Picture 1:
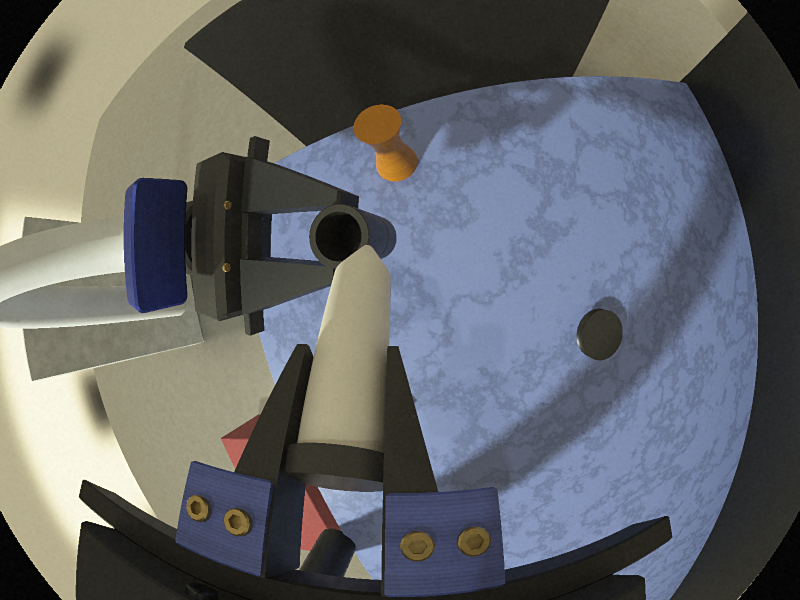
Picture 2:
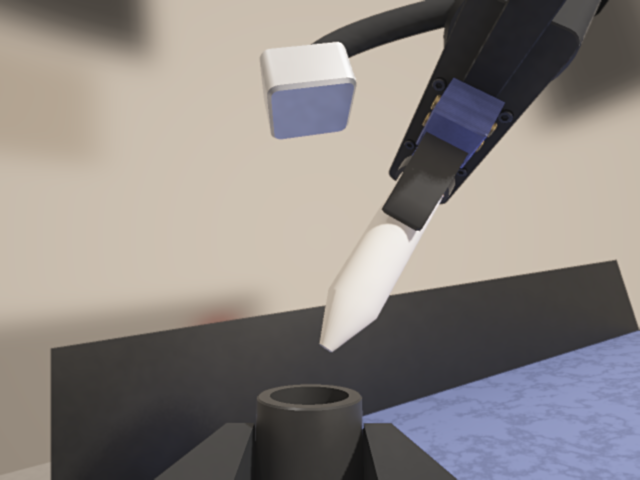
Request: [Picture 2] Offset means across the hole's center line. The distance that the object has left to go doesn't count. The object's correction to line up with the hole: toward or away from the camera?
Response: Toward

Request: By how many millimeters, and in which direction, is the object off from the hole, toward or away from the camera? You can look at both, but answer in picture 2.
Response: 15.1 mm away from the camera

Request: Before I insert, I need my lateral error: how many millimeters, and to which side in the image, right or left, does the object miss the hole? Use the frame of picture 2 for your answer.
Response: 4.4 mm, right

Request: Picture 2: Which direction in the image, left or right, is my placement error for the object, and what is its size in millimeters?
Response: Right, 4.4 mm

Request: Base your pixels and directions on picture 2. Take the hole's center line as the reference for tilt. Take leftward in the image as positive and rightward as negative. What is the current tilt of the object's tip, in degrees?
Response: 32.0°

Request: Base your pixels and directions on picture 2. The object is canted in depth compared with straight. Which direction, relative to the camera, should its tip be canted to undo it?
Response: Away from the camera
